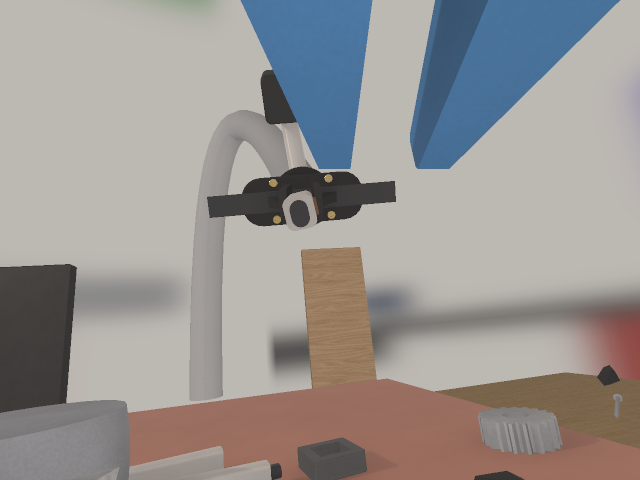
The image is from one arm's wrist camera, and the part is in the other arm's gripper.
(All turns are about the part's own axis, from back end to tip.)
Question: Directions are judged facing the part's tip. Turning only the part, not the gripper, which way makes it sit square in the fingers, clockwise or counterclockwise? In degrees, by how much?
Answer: 8° clockwise
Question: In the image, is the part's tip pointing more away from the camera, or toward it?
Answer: toward
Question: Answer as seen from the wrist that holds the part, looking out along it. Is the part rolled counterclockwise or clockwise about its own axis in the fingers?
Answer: clockwise
